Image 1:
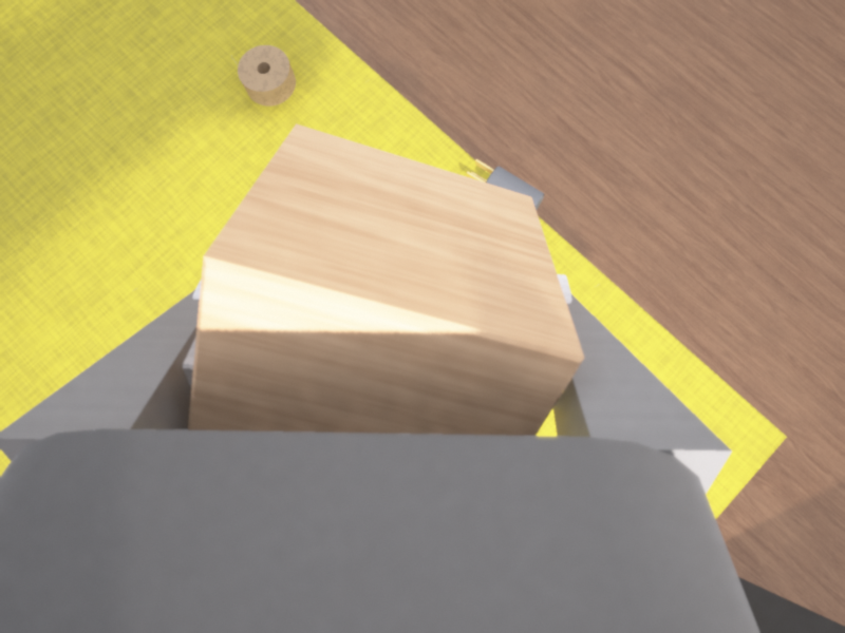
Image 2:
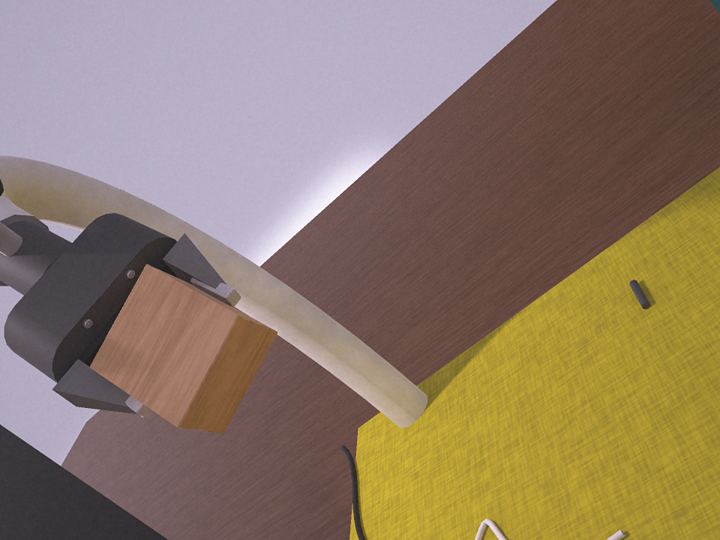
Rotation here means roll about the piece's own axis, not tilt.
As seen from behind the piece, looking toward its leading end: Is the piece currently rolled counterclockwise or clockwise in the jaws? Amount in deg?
Clockwise, 17°
